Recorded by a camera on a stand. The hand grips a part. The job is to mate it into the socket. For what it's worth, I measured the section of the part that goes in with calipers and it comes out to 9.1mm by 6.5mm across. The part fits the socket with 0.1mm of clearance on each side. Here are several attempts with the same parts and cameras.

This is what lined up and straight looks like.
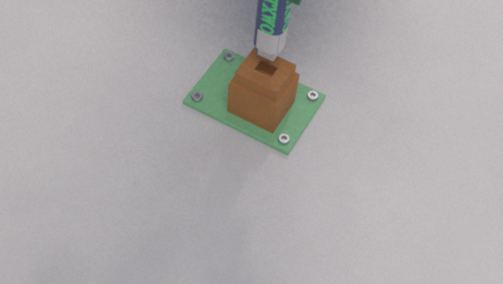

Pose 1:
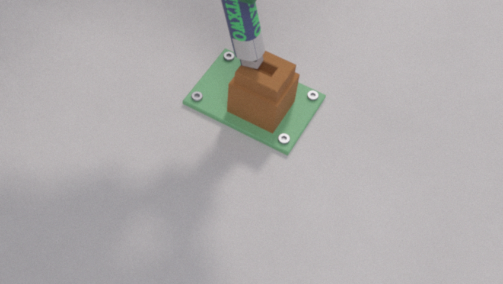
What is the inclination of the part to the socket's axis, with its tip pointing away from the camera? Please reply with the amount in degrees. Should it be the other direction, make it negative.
-5.3
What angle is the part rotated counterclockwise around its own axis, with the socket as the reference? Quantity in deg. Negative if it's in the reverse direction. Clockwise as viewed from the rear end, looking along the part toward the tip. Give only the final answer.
2.1
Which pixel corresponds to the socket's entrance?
(265, 67)
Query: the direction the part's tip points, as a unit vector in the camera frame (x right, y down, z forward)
[0.17, 0.65, 0.74]
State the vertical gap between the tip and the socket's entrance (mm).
2.1

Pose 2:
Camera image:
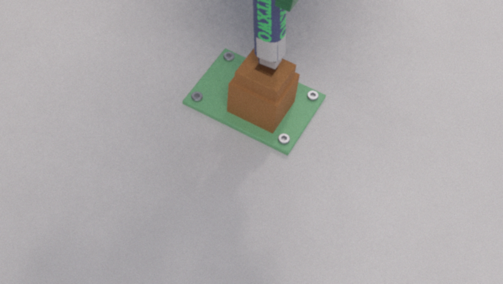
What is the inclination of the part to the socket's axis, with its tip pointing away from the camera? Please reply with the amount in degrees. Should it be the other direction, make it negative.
-2.5
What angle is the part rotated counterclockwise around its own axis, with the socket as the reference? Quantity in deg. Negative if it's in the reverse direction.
0.0
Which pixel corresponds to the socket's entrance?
(265, 67)
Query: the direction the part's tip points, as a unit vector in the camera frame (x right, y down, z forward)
[0.03, 0.61, 0.79]
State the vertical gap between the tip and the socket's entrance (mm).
3.9

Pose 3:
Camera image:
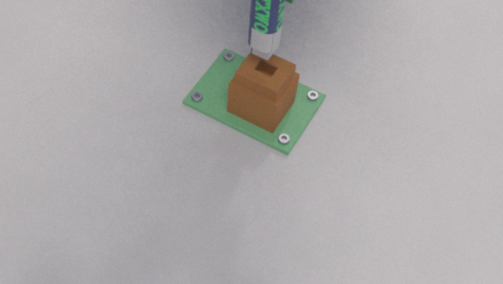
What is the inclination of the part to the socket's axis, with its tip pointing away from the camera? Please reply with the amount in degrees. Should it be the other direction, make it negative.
-0.3
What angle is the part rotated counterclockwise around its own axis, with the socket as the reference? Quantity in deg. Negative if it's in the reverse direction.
0.2
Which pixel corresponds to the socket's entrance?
(265, 67)
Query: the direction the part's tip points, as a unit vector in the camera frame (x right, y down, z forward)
[-0.06, 0.58, 0.82]
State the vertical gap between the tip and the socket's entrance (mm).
11.4

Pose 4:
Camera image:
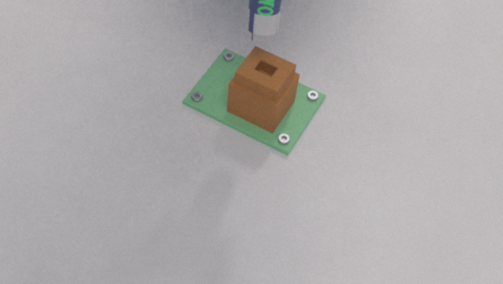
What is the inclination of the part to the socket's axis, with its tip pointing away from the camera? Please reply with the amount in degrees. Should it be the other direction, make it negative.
-0.3
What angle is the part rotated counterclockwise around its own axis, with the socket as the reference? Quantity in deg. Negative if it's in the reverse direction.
23.7
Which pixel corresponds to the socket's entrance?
(265, 67)
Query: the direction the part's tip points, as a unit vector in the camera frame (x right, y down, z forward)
[-0.05, 0.58, 0.82]
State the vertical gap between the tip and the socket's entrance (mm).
22.0

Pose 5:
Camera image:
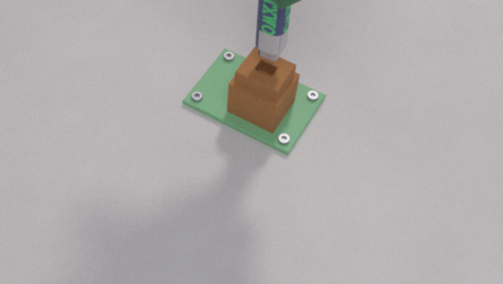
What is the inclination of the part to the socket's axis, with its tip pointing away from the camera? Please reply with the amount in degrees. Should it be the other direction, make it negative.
-0.6
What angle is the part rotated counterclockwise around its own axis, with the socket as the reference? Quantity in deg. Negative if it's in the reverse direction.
1.4
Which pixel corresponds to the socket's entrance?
(265, 67)
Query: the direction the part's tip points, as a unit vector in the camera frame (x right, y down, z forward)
[-0.04, 0.58, 0.81]
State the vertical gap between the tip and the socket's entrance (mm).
6.8

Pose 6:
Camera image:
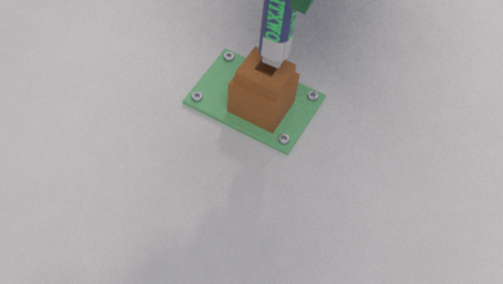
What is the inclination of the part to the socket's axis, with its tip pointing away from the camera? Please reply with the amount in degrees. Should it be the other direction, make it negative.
0.0
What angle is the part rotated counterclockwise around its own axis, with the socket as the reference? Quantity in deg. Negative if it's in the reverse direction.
2.3
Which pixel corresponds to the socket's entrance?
(265, 67)
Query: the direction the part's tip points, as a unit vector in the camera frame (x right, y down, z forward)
[-0.07, 0.57, 0.82]
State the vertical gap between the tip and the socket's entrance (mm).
10.8

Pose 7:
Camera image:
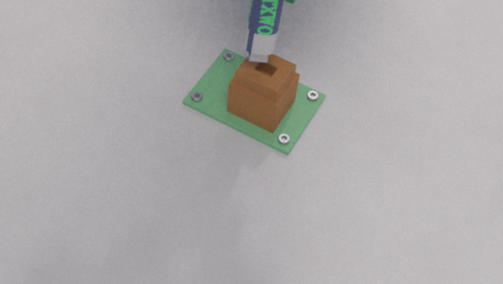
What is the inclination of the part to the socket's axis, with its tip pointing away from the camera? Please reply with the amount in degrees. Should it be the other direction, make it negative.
-5.4
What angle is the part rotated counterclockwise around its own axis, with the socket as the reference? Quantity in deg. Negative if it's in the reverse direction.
28.4
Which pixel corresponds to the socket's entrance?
(265, 67)
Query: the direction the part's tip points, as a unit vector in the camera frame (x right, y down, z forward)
[-0.12, 0.64, 0.76]
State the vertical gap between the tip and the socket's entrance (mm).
8.5
